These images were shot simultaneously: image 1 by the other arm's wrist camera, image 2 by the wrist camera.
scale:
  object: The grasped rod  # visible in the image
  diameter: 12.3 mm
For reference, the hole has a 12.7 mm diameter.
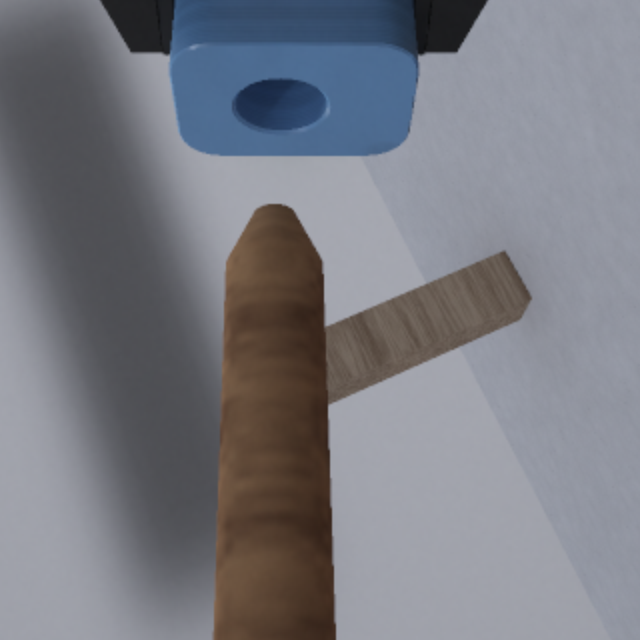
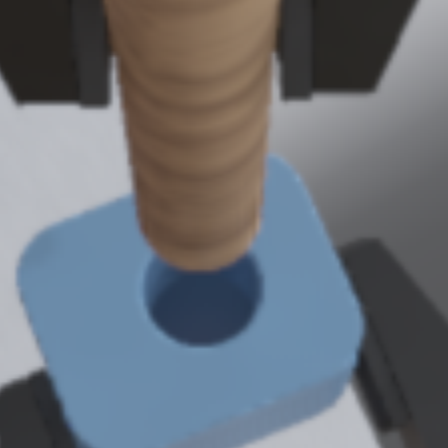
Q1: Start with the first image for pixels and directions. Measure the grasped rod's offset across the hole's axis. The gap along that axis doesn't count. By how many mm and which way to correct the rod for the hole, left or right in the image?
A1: 0.7 mm right

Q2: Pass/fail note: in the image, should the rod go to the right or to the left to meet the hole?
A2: To the right

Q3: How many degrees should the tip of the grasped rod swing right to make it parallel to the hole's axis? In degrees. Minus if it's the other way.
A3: 1

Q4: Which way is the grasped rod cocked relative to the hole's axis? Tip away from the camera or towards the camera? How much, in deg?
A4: away, 2°

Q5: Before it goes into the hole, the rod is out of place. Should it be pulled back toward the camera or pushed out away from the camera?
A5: Pulled back

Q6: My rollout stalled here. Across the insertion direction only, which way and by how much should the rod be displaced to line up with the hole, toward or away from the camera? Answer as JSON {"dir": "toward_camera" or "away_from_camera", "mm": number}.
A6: {"dir": "toward_camera", "mm": 1.8}

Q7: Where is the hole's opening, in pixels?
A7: (281, 107)

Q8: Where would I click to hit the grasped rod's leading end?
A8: (274, 214)

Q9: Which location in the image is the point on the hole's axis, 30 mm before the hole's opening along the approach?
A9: (279, 312)

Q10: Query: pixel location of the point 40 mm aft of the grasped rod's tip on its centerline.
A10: (274, 545)

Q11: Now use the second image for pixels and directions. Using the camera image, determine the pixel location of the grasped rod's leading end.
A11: (200, 228)

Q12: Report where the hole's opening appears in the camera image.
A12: (201, 288)

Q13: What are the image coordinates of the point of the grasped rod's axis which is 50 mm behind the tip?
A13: (194, 62)

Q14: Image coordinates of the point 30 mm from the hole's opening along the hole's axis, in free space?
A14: (198, 204)

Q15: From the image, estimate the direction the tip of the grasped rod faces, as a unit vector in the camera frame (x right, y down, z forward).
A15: [0.01, 0.32, 0.95]

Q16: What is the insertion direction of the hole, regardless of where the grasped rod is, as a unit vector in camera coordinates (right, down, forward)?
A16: [0.01, 0.35, 0.94]

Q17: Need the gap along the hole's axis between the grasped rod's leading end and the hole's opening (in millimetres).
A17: 15.7 mm

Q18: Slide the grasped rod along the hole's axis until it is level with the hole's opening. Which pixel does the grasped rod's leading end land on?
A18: (201, 270)

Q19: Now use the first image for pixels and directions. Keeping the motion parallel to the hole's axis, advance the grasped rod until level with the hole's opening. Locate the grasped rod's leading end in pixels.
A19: (275, 115)
